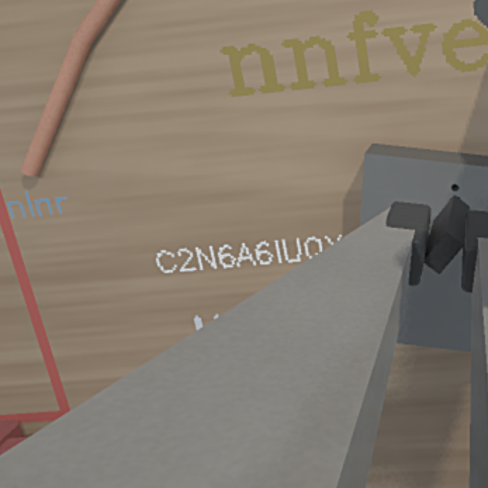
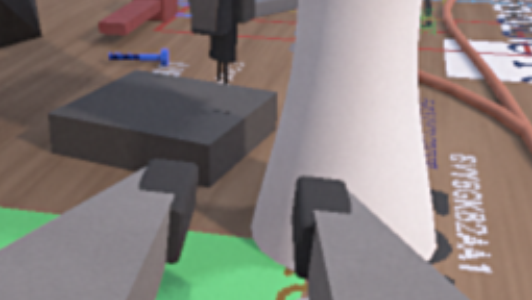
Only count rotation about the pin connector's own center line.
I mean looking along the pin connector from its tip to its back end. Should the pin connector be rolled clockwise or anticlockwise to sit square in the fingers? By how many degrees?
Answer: 31° clockwise
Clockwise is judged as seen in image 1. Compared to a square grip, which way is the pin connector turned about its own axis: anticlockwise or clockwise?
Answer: clockwise
